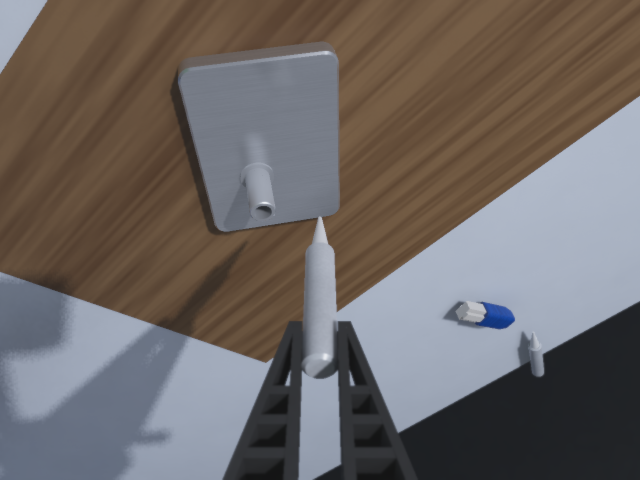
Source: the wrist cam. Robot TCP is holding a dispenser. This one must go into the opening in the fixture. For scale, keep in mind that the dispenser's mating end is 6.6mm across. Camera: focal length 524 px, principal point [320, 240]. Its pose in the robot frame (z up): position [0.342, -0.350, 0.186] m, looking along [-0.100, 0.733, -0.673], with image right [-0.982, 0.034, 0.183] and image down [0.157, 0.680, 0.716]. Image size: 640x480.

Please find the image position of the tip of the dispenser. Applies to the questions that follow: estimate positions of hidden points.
[319, 218]
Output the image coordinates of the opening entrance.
[263, 212]
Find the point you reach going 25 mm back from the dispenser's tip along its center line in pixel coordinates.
[319, 259]
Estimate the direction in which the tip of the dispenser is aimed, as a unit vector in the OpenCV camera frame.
[0.00, -0.57, 0.82]
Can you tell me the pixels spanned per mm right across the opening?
2.5
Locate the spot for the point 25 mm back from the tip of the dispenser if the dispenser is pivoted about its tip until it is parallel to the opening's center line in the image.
[333, 269]
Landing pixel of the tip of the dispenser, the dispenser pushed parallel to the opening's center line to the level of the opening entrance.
[310, 183]
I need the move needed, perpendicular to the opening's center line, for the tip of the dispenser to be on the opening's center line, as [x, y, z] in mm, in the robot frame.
[20.0, 11.6, 0.0]
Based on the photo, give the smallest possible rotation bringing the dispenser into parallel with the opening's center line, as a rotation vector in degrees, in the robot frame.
[-12, -10, 0]
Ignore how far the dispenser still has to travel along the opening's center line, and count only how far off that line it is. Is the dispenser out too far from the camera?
No
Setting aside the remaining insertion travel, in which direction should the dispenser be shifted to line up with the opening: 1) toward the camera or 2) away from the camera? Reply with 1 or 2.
2
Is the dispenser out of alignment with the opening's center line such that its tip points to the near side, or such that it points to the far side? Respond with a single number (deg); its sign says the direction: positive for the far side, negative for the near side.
13
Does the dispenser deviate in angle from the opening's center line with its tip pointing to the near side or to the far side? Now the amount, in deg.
13° to the far side
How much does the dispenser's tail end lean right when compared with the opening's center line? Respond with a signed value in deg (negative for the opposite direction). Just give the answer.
-9
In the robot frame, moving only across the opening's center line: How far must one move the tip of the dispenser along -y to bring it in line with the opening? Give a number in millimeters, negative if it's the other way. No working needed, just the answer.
-12
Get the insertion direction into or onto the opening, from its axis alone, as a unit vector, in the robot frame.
[0.00, 0.00, -1.00]
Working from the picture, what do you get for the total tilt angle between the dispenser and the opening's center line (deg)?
16
